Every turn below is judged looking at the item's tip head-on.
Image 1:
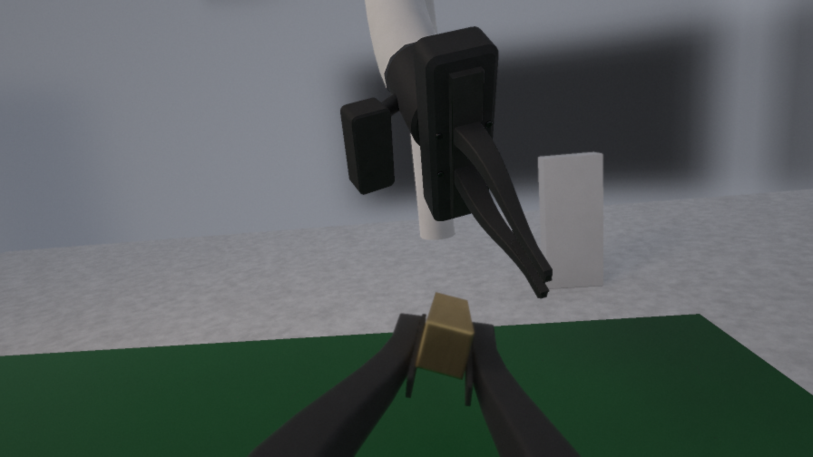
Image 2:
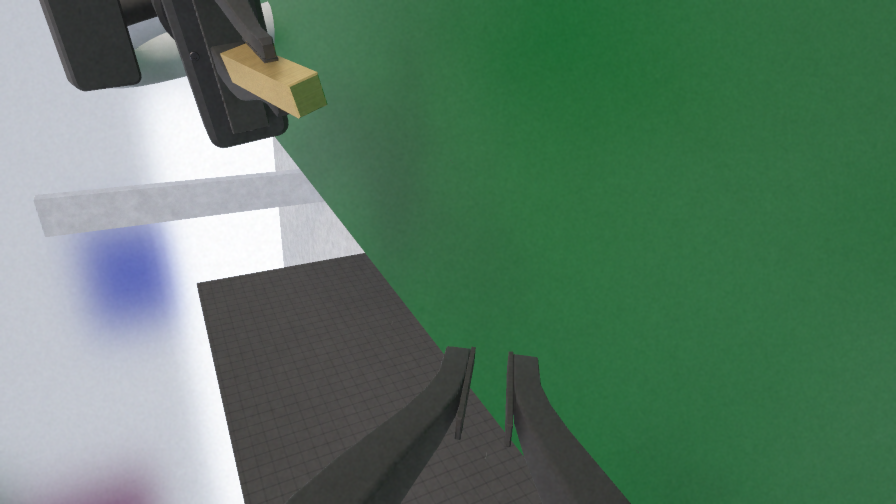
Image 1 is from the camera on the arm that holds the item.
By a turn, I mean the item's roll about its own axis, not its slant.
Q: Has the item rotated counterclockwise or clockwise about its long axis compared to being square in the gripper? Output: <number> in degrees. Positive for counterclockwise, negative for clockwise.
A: +8

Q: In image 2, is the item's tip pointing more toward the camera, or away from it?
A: toward

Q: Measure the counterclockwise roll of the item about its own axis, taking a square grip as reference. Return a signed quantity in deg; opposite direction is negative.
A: +8
